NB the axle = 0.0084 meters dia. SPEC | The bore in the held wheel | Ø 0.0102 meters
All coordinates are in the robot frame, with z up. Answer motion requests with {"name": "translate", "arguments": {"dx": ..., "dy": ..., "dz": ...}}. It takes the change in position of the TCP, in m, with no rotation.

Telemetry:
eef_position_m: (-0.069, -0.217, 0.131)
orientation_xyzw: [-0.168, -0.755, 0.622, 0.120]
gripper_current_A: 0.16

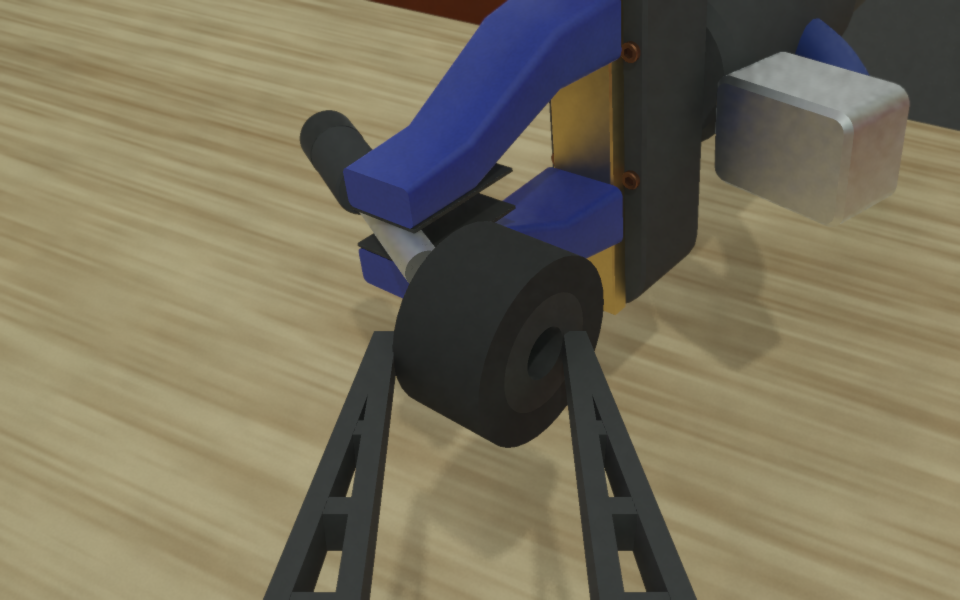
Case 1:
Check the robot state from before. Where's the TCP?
(-0.069, -0.217, 0.131)
